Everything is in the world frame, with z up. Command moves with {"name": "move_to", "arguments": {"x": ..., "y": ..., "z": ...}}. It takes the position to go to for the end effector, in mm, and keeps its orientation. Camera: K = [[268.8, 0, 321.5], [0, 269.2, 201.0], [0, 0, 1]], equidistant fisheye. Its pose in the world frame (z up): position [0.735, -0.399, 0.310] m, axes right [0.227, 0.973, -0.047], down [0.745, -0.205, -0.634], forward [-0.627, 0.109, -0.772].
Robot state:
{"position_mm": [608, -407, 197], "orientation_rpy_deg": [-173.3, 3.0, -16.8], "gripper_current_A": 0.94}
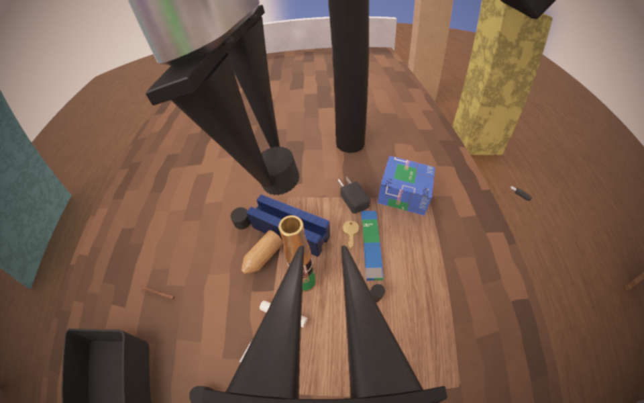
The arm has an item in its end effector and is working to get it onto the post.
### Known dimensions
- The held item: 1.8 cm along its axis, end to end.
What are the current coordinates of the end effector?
[608, -407, 197]

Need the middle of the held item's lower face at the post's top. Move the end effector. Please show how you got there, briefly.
Now at [608, -407, 197]
Move by [0, -1, -53]
x: 608 + 0 = 608
y: -407 - 1 = -408
z: 197 - 53 = 144
Final answer: {"name": "move_to", "arguments": {"x": 608, "y": -408, "z": 144}}
